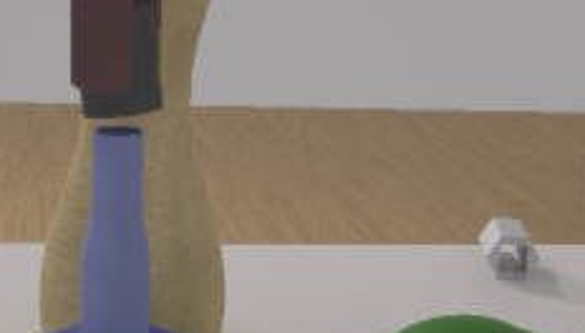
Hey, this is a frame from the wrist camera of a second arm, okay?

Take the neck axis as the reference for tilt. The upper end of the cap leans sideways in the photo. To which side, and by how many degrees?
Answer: Left, 8°

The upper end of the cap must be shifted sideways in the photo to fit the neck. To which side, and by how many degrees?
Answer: Right, 8°

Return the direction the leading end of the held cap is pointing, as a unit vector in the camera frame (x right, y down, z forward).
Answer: [0.10, 0.97, 0.22]

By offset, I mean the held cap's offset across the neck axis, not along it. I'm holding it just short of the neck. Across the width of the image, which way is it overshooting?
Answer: To the right.

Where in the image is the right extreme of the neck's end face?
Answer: (143, 131)

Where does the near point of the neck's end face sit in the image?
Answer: (118, 135)

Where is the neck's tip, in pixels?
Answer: (118, 130)

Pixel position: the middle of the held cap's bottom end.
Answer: (123, 111)

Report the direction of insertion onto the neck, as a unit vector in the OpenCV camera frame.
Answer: [-0.04, 0.97, 0.25]

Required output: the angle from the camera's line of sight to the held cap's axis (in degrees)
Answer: 82

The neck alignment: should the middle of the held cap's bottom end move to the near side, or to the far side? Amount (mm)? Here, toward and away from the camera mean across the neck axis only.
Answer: Can't tell exactly from this view: probably between 3.0 mm to the near side and 10.0 mm to the far side. A closer look or another angle would help.

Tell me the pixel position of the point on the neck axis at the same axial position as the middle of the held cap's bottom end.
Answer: (119, 112)

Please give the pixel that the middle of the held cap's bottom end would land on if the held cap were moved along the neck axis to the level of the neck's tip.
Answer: (122, 129)

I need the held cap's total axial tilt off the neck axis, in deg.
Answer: 8
